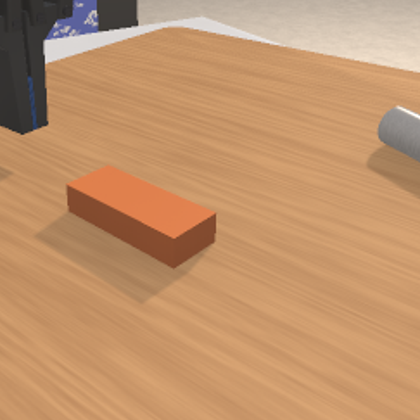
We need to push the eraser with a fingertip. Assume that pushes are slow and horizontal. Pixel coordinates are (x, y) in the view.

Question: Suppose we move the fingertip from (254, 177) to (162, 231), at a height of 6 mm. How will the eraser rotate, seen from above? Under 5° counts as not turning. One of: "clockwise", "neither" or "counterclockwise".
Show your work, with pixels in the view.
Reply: In the view, it goes mostly left.
The center of mass is at (138, 211).
The push's line passes below the center of mass.
Pushing left, below the center of mass, turns it clockwise.
Answer: clockwise
